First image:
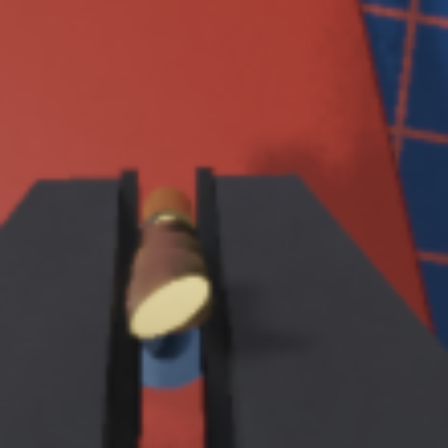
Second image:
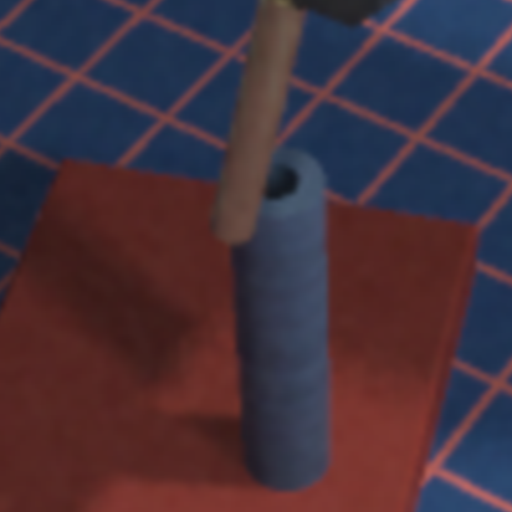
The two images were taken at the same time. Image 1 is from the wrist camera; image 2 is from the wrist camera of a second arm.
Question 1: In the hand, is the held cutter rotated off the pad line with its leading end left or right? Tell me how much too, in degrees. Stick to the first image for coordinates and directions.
0 degrees
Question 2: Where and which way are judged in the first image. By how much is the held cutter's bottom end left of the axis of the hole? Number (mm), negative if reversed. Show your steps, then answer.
Leading end at (168,211), hole at (166,332)
Gap along the axis ≈ 2.8 mm
Pushed straight in, it lands at (161,213)
Its miss has a component of 3.8 px left
Scale that way ≈ 13.56 px/mm
Offset = 3.8 / 13.56 = 0.3 mm
Final answer: +0.3
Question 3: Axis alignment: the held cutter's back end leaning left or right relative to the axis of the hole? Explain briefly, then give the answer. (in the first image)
Leading end at (168,211)
50 mm back along its center line: (169,293)
If it were straight, that would be at (350,129)
The difference has a component of 177.7 px left
At about 22.54 px/mm, that's 177.7 / 22.54 = 7.9 mm
Its back end leans asin(7.9 / 50) = 9° that way, so its leading end points right
Final answer: left
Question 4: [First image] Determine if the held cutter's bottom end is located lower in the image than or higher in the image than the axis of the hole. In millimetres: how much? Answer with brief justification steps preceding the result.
Leading end at (168,211), hole at (166,332)
Gap along the axis ≈ 2.8 mm
Pushed straight in, it lands at (161,213)
Its miss has a component of 119.2 px up in the image
Scale that way ≈ 13.95 px/mm
Offset = 119.2 / 13.95 = 8.5 mm
Final answer: higher, 8.5 mm
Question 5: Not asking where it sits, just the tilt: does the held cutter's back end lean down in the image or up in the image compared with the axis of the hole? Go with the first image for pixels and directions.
down
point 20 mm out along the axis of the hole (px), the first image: (218,331)
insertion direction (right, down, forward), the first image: [-0.14, 0.21, 0.97]
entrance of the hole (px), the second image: (275,181)
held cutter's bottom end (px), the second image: (231,230)
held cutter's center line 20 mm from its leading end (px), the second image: (275,35)
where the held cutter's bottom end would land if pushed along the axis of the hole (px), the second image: (232,254)
